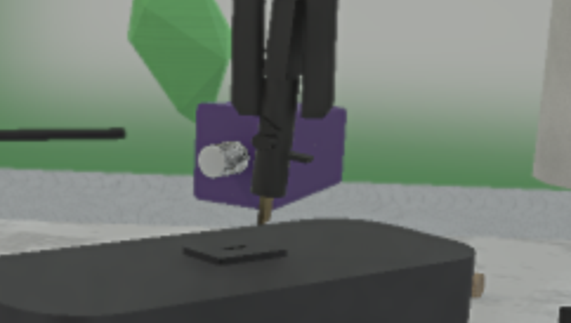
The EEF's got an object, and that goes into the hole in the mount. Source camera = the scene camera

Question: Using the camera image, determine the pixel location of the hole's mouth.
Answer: (235, 247)

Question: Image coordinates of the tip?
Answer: (264, 222)

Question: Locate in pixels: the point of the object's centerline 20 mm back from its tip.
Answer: (279, 104)

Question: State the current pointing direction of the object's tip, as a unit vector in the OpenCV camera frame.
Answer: [-0.12, 0.91, 0.40]

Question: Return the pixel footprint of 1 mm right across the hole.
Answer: 5.9

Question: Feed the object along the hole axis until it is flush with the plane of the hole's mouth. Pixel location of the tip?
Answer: (262, 247)

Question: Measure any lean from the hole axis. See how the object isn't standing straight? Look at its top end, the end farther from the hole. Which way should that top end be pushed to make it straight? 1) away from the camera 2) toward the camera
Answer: 1

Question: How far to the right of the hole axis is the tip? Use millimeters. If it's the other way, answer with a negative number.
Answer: 5

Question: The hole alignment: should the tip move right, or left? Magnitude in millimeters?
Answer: Left, 5 mm

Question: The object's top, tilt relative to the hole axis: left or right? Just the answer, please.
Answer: Right

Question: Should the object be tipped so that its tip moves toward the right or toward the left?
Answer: Its tip should move toward the right.

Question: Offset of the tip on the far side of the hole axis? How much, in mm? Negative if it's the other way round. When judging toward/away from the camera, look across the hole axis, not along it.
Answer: 1

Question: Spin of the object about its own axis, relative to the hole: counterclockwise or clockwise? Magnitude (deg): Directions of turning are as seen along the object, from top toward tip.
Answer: Hard to tell from this view: probably between 15° counterclockwise and 54° counterclockwise. I'd look again from closer, or from another side.
